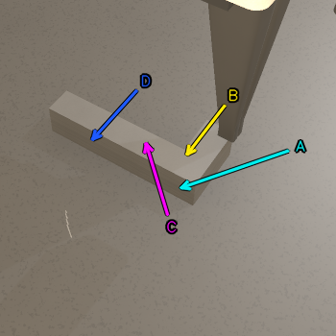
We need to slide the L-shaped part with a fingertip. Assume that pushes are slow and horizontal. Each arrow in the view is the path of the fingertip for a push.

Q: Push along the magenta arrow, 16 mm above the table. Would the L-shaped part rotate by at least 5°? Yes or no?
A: Yes
